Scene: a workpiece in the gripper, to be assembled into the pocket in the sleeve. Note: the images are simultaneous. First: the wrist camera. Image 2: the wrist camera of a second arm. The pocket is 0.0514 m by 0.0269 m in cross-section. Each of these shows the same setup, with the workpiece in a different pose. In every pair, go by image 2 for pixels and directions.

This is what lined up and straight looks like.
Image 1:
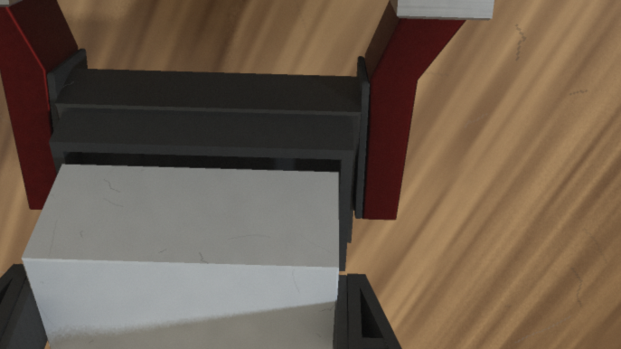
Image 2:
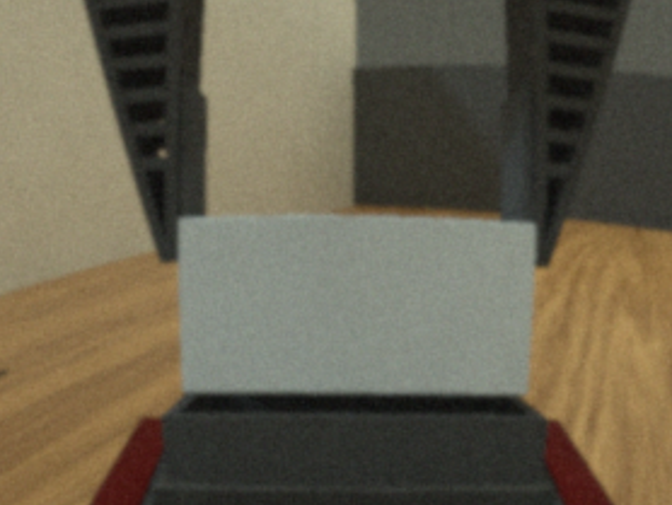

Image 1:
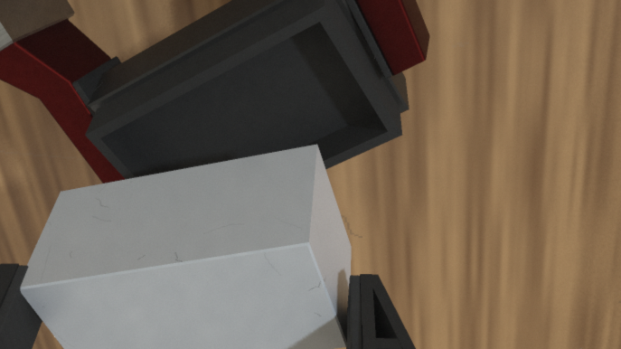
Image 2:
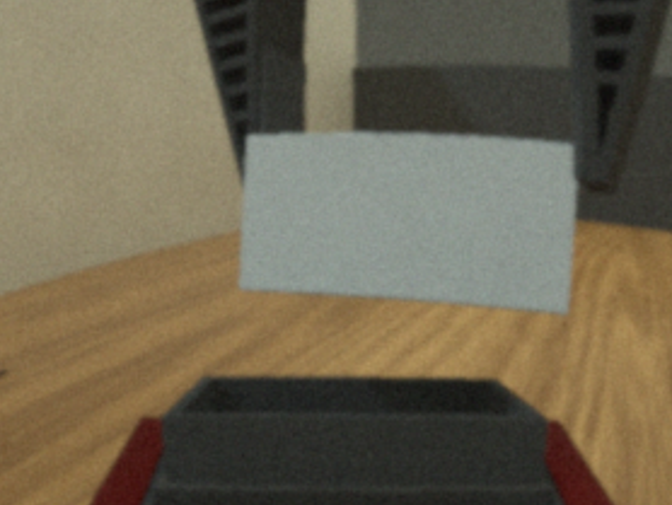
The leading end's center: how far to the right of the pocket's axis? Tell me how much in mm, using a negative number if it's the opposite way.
+8.9
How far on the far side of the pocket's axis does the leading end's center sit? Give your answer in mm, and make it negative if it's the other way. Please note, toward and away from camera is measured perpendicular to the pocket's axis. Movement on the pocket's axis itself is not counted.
+5.7
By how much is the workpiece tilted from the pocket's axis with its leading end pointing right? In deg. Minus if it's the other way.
-2
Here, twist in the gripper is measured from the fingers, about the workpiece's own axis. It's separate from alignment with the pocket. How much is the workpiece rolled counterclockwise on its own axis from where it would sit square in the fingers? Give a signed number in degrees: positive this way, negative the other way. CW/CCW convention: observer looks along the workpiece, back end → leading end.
+16
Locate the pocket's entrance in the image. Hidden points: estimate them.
(353, 393)
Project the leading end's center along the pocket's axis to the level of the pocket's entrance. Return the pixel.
(406, 388)

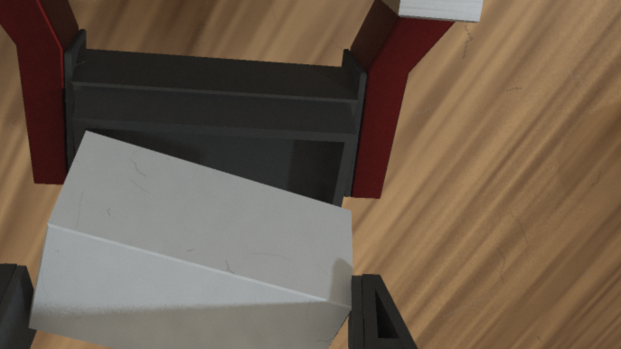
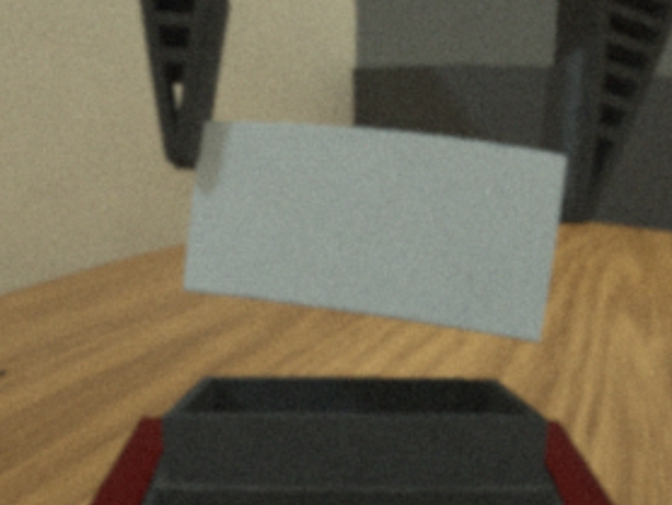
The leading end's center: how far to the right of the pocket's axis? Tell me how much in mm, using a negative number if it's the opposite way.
+2.1
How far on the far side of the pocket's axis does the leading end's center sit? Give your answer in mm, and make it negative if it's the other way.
-3.4
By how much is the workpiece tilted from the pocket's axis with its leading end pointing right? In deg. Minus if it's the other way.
-7
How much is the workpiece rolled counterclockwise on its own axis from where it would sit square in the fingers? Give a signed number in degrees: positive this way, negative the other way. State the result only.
-19
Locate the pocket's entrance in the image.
(353, 393)
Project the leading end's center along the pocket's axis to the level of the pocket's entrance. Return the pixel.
(366, 398)
